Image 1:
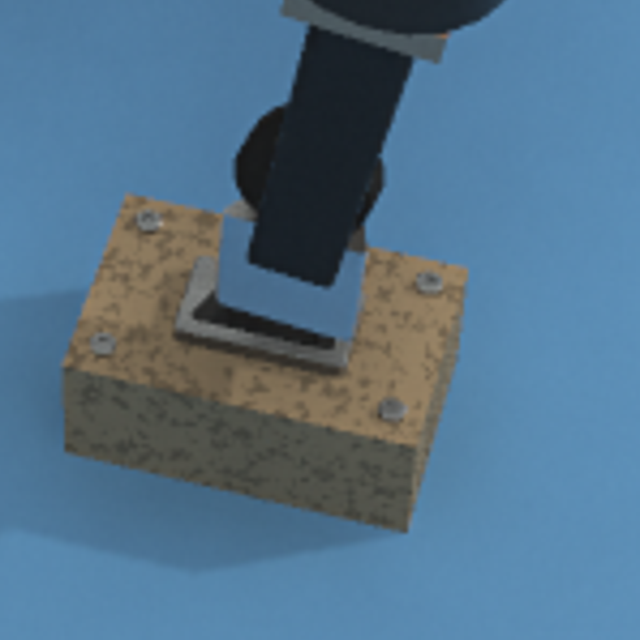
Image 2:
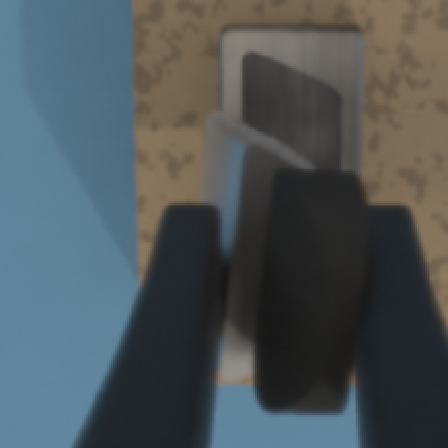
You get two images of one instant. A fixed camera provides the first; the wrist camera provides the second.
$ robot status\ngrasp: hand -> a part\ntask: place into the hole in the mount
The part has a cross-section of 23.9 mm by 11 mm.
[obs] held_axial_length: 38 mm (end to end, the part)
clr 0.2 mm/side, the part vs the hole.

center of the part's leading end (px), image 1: (293, 303)
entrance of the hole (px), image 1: (270, 308)
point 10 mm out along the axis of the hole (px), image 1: (271, 272)
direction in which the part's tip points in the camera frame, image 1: [-0.04, 0.76, 0.64]
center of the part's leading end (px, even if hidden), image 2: (245, 219)
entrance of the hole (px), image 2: (291, 157)
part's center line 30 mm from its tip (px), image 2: (317, 303)
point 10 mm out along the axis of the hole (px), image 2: (291, 177)
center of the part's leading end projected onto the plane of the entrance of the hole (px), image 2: (248, 199)
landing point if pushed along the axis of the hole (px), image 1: (291, 338)
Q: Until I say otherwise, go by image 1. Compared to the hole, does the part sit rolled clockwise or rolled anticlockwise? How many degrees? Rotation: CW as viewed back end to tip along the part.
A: clockwise, 6°
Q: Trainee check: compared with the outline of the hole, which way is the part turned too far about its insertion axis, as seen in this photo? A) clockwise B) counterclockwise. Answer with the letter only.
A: A
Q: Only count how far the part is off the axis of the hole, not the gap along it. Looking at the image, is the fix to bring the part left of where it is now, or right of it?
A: The fix is to bring it left.
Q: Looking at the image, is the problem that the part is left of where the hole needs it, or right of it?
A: It's right of it.
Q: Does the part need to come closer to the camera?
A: No.
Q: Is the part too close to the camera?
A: Yes.
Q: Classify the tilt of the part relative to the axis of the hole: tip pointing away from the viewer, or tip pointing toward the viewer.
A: toward
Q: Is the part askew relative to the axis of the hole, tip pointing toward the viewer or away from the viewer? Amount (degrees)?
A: toward, 14°
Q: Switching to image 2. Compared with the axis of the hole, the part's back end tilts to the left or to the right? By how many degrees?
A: right, 14°
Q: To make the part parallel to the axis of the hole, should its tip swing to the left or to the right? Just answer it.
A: right
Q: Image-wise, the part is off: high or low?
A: Low
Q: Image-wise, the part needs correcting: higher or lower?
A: Higher
